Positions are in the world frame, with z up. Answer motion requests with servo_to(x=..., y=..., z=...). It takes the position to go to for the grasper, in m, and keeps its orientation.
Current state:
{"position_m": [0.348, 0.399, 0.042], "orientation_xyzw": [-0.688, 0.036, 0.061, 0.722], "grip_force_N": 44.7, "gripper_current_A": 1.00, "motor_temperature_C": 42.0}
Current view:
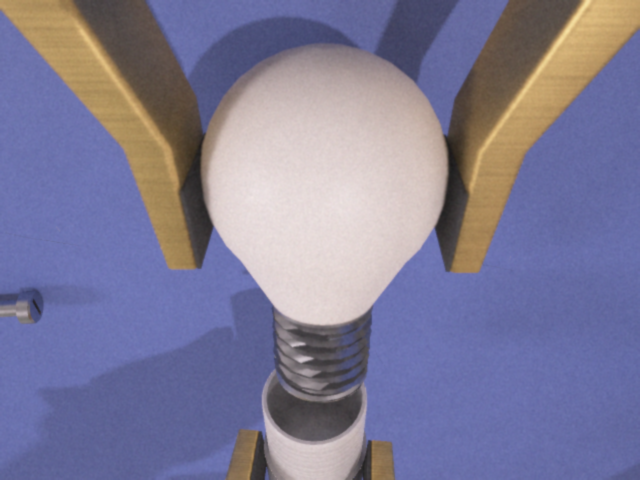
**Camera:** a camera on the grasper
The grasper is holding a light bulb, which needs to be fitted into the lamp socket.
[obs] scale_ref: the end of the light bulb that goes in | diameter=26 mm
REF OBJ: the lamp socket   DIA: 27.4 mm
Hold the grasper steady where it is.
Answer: servo_to(x=0.348, y=0.399, z=0.042)
